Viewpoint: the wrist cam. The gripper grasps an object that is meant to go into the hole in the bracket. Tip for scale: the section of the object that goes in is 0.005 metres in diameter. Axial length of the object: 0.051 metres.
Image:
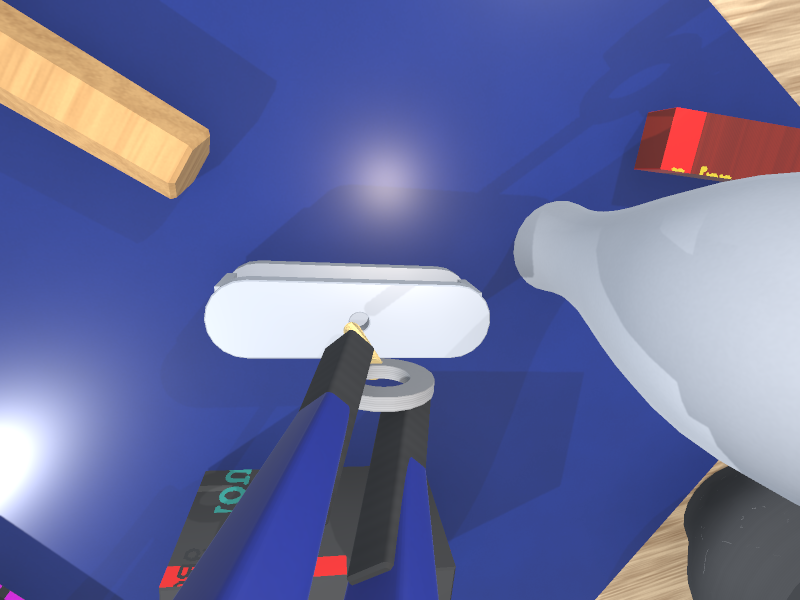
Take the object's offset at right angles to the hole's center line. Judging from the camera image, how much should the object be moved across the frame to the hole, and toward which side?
2.7 mm toward the right

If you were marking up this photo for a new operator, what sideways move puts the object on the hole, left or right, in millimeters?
Right, 2.7 mm

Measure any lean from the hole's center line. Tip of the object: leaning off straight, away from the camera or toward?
Away

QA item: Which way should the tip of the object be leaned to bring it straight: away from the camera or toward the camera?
The tip should be leaned 4° toward the camera.

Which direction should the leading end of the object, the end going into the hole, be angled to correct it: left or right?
right

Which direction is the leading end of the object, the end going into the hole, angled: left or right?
left
